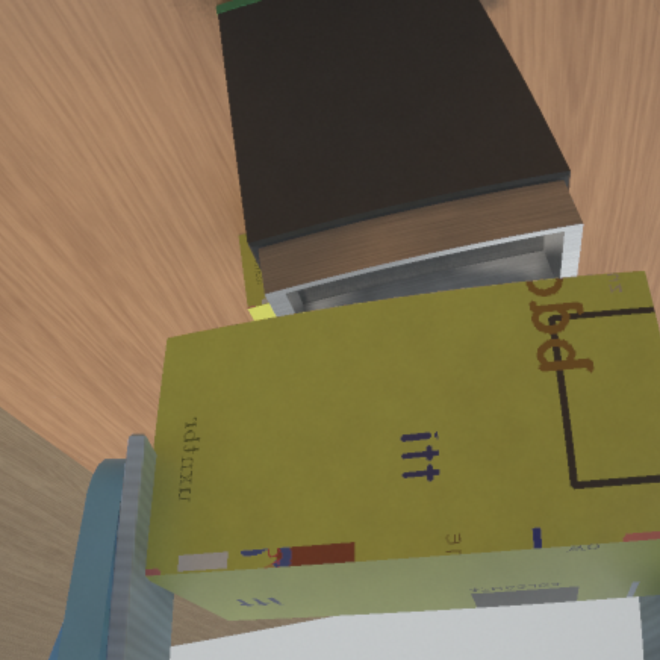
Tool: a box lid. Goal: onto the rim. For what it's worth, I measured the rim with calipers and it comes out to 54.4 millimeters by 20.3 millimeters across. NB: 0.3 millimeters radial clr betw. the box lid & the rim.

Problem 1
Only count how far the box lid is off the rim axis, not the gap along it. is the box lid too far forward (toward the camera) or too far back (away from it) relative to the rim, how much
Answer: too far forward, 25.0 mm
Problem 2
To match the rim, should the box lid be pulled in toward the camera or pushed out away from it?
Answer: Pushed out
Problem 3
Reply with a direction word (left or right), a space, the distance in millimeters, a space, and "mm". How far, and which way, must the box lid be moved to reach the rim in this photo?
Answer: right 4.9 mm
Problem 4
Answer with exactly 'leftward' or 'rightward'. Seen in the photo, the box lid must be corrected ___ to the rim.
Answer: rightward
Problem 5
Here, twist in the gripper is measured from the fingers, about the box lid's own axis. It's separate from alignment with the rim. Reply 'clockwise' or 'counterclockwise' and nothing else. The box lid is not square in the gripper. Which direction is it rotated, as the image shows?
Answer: counterclockwise
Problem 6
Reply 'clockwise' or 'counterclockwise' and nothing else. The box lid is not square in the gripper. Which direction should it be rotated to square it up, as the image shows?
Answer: clockwise
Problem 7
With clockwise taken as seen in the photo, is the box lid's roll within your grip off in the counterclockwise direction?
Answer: Yes
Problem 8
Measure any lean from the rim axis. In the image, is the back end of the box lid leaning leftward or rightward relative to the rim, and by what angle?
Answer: Leftward, 9°
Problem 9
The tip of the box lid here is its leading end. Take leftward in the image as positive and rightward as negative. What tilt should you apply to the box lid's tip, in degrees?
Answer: 9°
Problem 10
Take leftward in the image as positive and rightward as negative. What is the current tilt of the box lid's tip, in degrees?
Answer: -9°
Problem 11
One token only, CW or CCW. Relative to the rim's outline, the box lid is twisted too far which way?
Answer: CCW
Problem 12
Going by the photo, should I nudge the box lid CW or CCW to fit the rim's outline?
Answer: Nudge it 4° CW.
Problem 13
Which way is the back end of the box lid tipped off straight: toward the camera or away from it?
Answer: The back end is tipped toward the camera.
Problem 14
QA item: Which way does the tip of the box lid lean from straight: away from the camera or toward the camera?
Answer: The tip leans 3° away from the camera.
